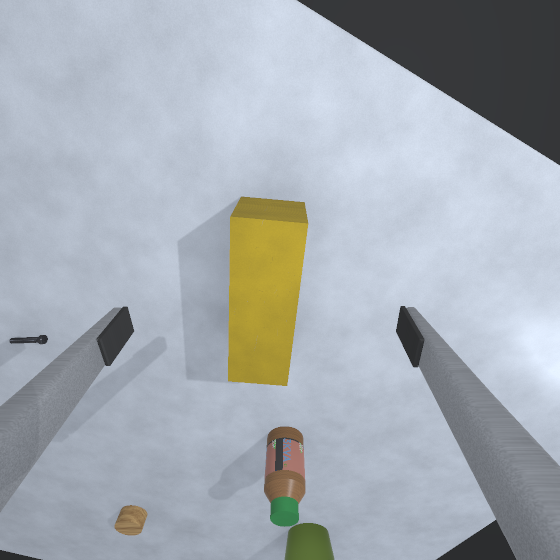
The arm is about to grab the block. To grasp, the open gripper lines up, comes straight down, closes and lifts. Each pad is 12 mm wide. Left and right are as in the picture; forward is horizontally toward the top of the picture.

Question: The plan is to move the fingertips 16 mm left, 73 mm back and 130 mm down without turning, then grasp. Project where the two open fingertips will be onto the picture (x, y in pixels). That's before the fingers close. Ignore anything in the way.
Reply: (196, 302) and (317, 302)

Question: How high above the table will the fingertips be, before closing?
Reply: 25 mm

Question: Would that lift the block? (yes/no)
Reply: yes
